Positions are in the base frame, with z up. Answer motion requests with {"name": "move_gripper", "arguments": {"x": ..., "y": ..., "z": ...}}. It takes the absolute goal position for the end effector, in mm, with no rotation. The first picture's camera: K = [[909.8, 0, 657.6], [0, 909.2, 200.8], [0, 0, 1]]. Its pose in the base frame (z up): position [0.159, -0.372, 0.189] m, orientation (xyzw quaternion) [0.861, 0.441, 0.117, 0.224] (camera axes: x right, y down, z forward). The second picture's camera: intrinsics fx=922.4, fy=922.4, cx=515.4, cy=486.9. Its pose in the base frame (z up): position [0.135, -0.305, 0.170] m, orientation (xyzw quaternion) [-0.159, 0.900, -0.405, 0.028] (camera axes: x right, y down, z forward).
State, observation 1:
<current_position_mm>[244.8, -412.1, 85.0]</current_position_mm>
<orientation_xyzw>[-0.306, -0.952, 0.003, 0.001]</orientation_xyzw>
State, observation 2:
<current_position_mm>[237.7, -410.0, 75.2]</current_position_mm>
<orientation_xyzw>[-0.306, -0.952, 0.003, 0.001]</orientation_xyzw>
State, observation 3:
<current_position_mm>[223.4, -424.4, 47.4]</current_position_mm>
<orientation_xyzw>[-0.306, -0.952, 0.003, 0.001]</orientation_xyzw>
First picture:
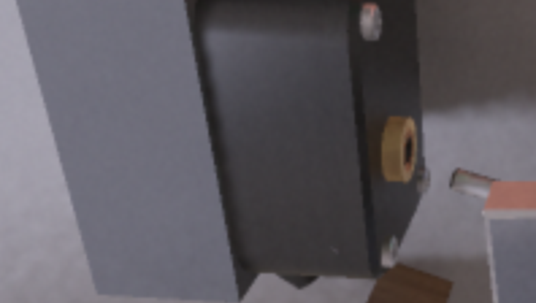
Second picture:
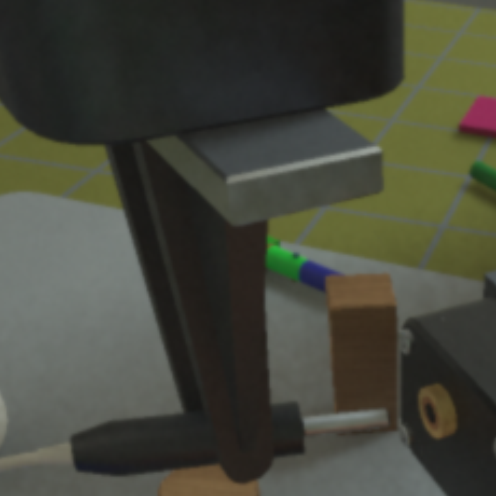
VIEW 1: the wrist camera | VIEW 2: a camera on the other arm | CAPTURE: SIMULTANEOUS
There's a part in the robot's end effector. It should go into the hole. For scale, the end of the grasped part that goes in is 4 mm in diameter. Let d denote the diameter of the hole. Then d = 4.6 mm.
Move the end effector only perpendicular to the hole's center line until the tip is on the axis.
{"name": "move_gripper", "arguments": {"x": 218.1, "y": -420.0, "z": 51.3}}

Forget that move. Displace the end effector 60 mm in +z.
{"name": "move_gripper", "arguments": {"x": 223.4, "y": -424.4, "z": 107.4}}
